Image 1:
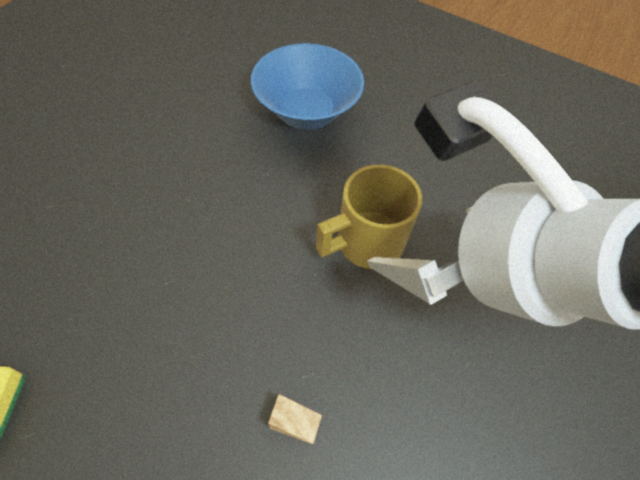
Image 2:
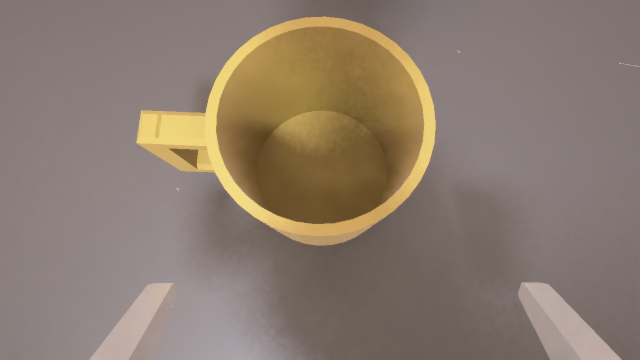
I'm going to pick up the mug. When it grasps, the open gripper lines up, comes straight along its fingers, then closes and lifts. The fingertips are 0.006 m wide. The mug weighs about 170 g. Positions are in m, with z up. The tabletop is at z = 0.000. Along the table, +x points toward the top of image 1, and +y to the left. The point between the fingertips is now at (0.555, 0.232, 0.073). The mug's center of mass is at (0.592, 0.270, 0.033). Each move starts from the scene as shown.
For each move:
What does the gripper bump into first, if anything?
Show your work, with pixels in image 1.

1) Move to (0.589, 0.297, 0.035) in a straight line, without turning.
Path of the gripper's tip: (422, 235) to (343, 224)
Height above the table: 0.073 m to 0.035 m
After 0.054 m, a finger hits the mug at (411, 204).
Answer: The mug

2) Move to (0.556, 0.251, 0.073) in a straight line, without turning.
Path of the gripper's tip: (422, 235) to (400, 233)
Height above the table: 0.073 m to 0.073 m
Nothing is in the way.
Answer: Nothing

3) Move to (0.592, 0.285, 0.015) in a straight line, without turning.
Path of the gripper's tip: (422, 235) to (353, 233)
Height above the table: 0.073 m to 0.015 m
After 0.073 m, a finger hits the mug at (403, 214).
Answer: The mug

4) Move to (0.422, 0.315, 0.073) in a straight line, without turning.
Path of the gripper's tip: (422, 235) to (328, 390)
Height above the table: 0.073 m to 0.073 m
Nothing is in the way.
Answer: Nothing

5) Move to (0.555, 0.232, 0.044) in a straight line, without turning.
Path of the gripper's tip: (422, 235) to (414, 251)
Height above the table: 0.073 m to 0.044 m
Nothing is in the way.
Answer: Nothing
